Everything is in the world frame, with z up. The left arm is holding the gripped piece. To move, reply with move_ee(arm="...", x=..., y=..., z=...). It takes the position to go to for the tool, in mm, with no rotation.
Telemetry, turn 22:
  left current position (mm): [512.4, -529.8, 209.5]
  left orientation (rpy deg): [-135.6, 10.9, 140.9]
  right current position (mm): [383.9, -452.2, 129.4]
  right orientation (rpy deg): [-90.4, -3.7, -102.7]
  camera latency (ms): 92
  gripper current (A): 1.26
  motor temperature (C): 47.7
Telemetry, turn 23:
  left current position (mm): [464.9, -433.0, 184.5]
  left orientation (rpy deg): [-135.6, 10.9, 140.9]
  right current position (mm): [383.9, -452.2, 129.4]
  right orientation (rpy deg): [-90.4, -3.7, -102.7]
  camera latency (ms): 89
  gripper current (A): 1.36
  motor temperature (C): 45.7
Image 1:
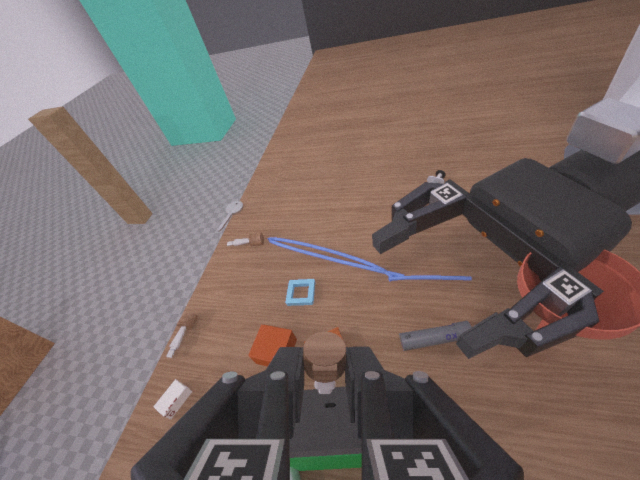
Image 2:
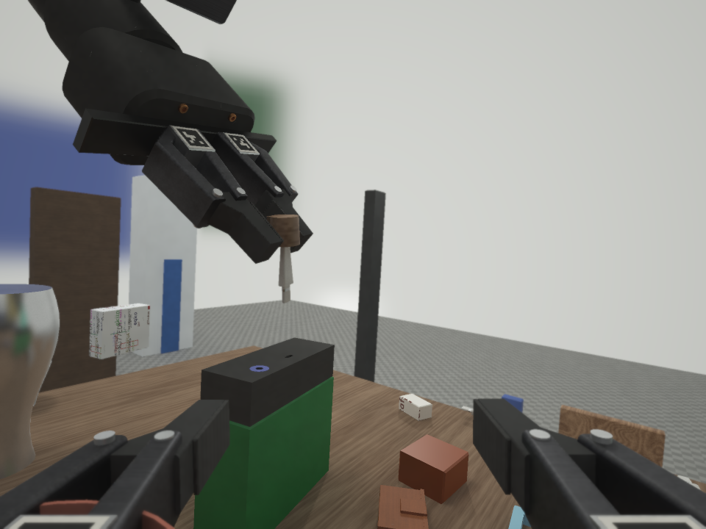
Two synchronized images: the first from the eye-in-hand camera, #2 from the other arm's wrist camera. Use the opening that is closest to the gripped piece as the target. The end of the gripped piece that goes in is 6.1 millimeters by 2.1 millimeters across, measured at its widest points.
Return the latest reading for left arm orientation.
[-135.6, 10.9, 140.9]

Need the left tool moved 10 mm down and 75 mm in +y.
move_ee(arm="left", x=464.9, y=-358.0, z=174.5)

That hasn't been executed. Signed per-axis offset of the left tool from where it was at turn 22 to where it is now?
[-47.5, 96.8, -25.0]
